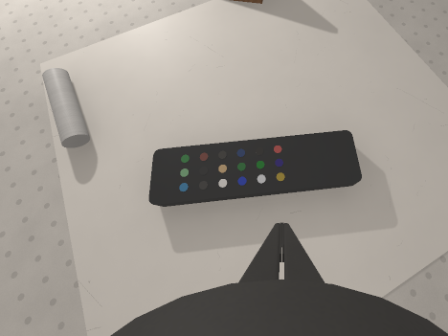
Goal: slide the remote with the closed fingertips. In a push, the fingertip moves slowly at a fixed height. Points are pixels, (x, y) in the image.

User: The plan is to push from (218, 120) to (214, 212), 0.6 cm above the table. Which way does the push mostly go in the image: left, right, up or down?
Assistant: down

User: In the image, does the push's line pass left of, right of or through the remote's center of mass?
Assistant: Left of it

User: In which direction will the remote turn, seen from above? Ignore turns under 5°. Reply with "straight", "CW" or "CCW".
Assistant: CCW
